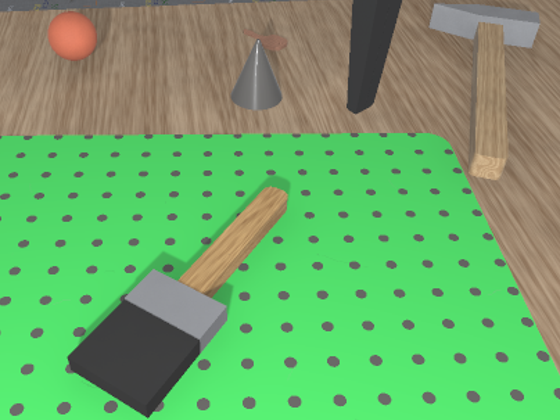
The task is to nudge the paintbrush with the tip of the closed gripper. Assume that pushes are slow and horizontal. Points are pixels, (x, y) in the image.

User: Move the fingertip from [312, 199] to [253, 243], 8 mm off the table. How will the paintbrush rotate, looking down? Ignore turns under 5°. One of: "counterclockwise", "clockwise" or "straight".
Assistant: straight
